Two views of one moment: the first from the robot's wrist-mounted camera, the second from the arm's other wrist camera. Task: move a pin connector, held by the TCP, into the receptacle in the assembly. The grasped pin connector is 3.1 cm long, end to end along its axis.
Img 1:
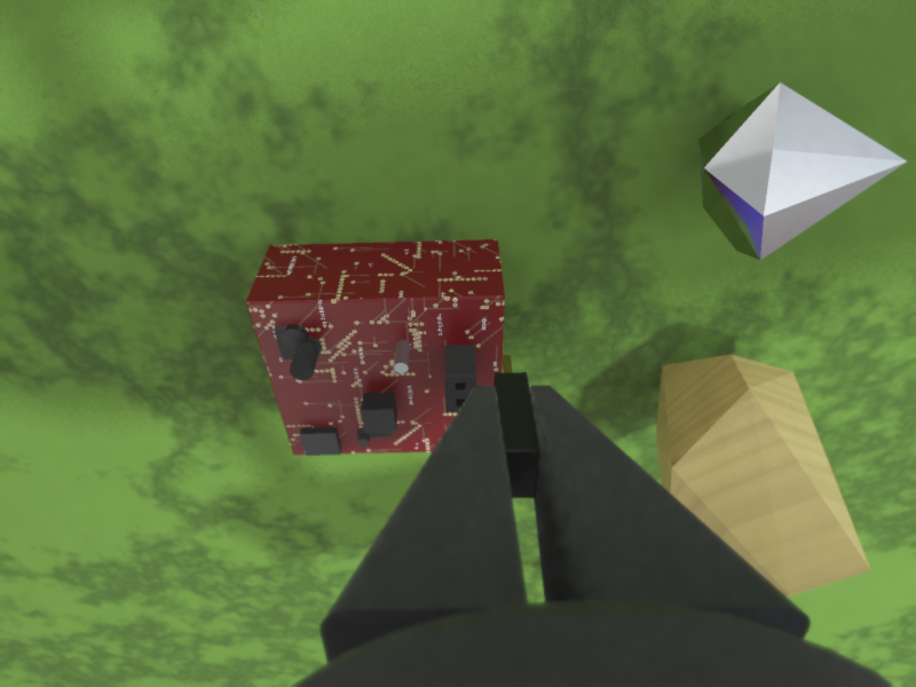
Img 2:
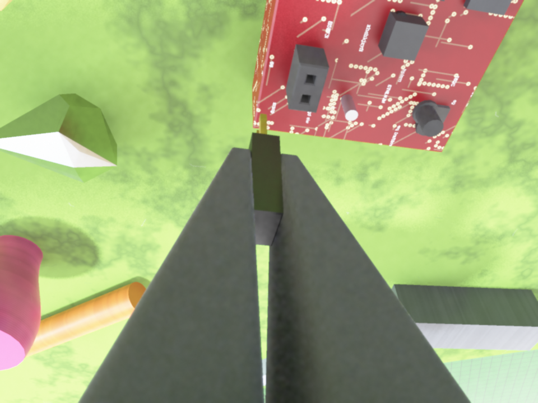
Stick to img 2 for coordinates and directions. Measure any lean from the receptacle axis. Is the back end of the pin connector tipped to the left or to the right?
left

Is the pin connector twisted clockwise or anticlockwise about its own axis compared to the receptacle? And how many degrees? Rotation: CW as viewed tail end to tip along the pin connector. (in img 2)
clockwise, 1 degree

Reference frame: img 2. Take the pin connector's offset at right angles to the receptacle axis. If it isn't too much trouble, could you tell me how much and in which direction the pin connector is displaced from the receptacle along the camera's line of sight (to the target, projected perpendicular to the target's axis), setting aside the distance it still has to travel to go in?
6.5 mm away from the camera

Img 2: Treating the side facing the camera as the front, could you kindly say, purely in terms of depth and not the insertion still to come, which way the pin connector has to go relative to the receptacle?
Toward the front

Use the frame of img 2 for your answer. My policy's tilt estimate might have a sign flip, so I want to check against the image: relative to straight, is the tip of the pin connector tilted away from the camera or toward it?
The tip is tilted toward the camera.
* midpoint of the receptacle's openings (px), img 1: (460, 395)
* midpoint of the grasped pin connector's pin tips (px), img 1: (505, 368)
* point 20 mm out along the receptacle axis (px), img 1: (462, 468)
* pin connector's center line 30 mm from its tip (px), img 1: (518, 472)
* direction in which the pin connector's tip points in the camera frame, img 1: [0.00, -0.55, 0.84]
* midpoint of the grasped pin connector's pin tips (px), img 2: (261, 124)
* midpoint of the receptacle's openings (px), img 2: (308, 89)
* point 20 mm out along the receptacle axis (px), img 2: (318, 140)
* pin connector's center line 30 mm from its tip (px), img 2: (262, 226)
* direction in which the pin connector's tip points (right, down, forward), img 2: [-0.02, -0.77, 0.63]
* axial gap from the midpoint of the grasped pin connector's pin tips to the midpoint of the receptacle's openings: 1.9 mm
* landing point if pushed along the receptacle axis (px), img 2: (260, 120)
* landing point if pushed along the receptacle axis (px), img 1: (505, 361)
